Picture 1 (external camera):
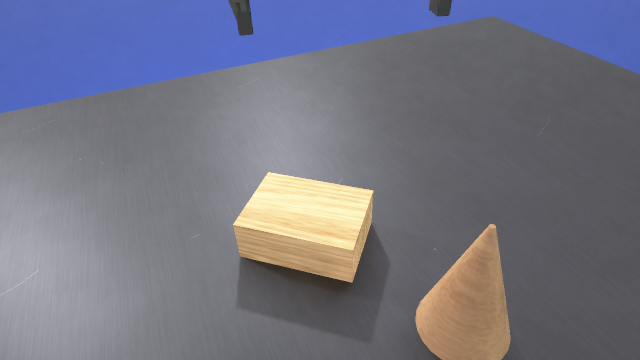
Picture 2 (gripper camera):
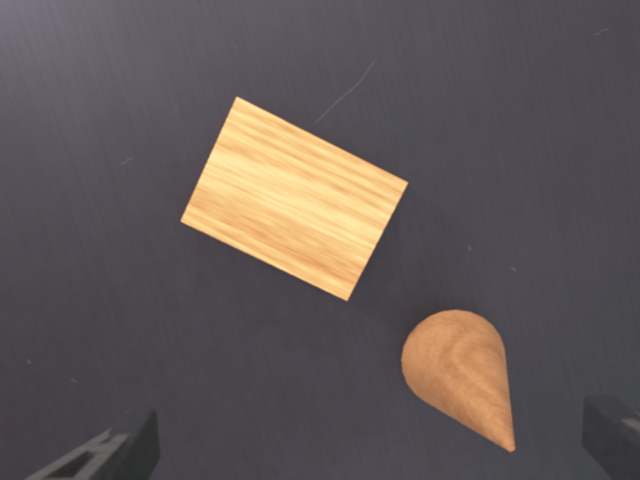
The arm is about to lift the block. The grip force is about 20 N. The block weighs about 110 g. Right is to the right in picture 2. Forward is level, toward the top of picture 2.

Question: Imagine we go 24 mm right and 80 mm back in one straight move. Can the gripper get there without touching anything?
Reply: Yes
